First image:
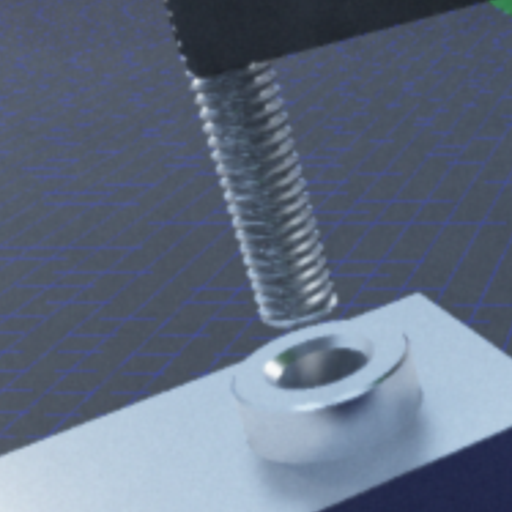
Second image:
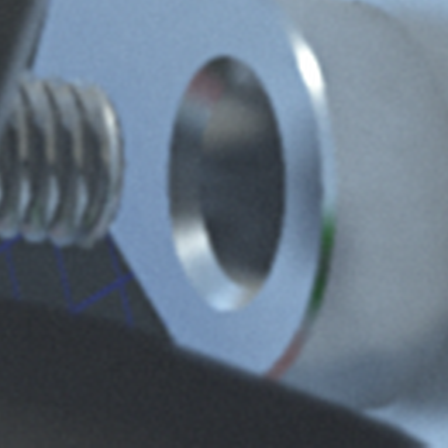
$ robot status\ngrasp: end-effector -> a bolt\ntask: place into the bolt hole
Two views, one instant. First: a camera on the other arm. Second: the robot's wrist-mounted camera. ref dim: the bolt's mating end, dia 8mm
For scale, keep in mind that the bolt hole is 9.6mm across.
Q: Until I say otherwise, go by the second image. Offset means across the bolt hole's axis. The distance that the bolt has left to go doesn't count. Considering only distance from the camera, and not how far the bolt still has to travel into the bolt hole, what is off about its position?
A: It is too far from the camera

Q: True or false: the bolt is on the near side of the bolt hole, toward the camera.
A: False
